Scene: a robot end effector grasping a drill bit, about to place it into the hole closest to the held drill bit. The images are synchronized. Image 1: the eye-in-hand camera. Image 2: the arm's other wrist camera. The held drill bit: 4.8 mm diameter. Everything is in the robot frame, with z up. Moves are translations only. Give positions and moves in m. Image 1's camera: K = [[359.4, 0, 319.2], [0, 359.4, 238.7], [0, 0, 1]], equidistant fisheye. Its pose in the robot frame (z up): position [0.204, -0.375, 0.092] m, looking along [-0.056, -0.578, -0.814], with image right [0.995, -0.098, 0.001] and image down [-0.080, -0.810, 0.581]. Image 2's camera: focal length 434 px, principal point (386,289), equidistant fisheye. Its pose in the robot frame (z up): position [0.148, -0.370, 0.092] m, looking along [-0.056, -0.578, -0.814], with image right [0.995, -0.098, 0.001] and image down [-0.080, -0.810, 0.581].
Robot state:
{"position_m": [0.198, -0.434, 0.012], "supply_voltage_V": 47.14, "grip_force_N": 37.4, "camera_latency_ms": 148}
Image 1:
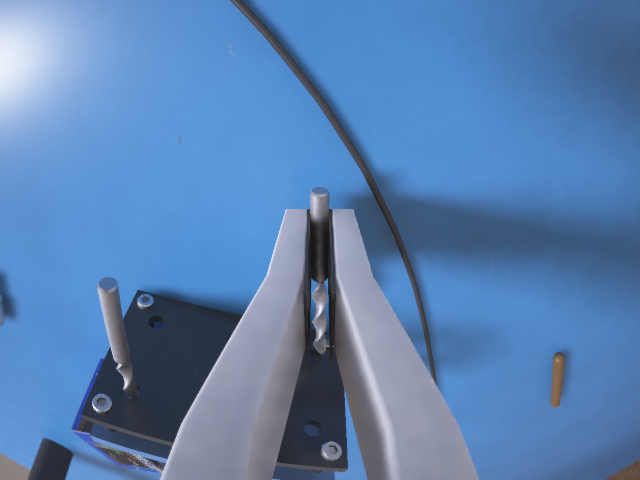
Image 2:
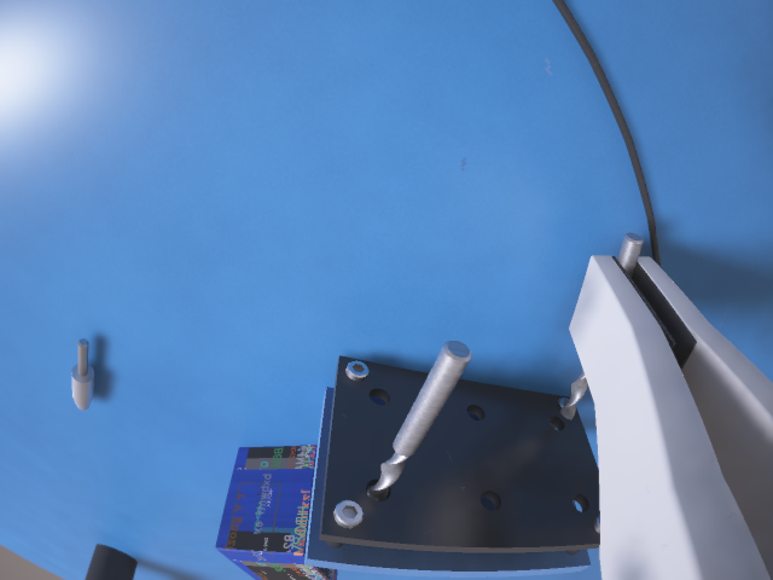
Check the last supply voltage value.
47.14 V
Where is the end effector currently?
[0.198, -0.434, 0.012]
